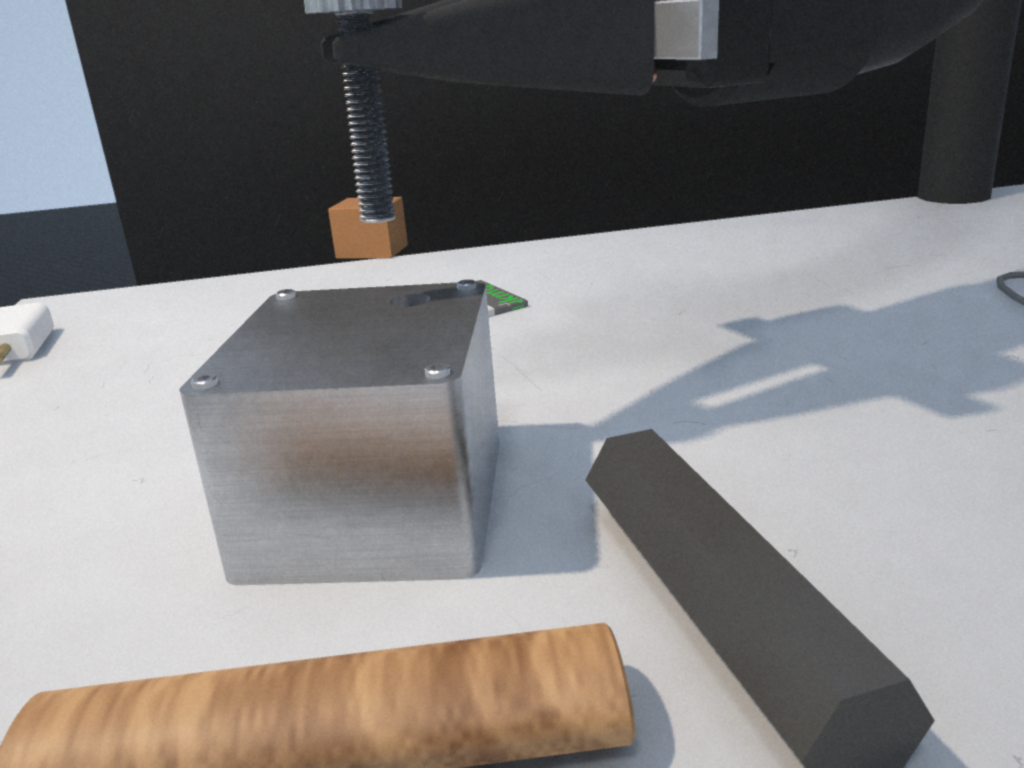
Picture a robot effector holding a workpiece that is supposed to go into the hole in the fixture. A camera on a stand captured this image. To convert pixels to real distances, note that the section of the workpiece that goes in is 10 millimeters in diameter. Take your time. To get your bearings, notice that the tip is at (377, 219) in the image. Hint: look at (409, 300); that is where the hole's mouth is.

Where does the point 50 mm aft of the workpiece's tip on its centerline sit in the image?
(355, 20)
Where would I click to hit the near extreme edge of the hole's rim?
(410, 306)
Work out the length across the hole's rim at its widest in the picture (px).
41 px
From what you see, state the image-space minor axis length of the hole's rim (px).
12 px
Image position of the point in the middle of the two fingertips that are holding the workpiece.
(327, 50)
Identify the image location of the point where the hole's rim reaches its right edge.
(430, 297)
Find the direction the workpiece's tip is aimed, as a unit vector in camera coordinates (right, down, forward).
[0.05, 0.92, 0.38]
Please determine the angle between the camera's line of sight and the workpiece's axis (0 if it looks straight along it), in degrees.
79 degrees
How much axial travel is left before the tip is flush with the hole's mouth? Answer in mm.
23 mm
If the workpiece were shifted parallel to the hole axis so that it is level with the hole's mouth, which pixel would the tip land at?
(388, 300)
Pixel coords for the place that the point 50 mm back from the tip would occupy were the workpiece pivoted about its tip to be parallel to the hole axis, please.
(351, 20)
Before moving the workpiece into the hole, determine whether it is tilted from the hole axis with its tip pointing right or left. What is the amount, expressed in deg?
left, 1 degree
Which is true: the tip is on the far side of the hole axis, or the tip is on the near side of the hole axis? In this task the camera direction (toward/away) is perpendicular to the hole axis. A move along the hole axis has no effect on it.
far side
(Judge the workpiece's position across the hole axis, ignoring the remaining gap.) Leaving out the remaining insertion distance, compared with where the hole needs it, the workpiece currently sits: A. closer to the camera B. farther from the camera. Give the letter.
B
